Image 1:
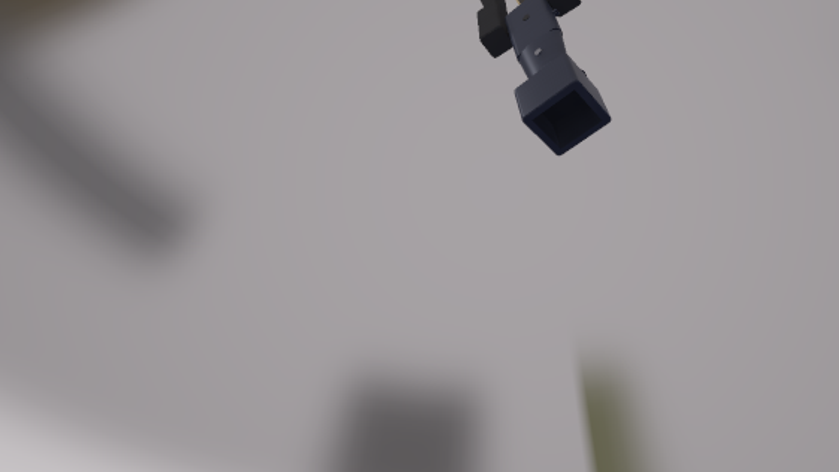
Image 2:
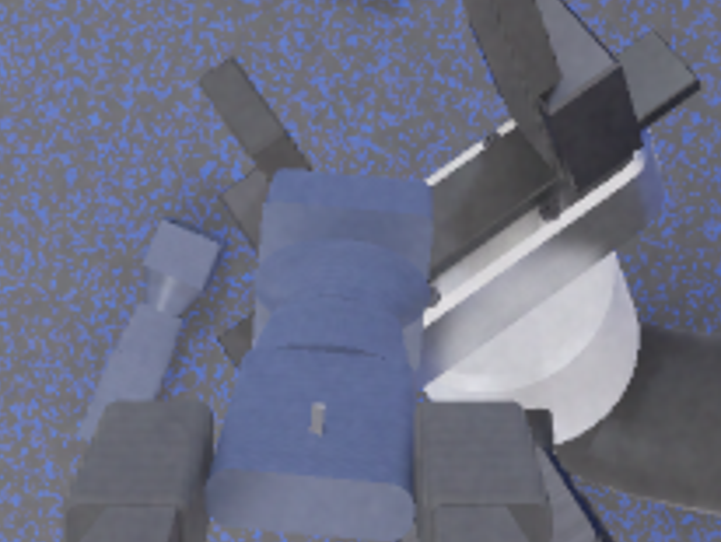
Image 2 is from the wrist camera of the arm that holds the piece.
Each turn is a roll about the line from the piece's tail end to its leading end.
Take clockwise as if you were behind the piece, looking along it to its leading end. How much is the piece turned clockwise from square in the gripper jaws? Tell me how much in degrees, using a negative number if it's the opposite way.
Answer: +5
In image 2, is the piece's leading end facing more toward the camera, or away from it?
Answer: Away
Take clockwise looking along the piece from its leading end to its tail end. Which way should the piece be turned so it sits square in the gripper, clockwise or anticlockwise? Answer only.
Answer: Clockwise
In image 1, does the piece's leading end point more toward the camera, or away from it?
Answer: Toward
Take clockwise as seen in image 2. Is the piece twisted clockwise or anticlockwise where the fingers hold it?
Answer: Clockwise
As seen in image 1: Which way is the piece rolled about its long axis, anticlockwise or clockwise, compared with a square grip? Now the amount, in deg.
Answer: 5° anticlockwise
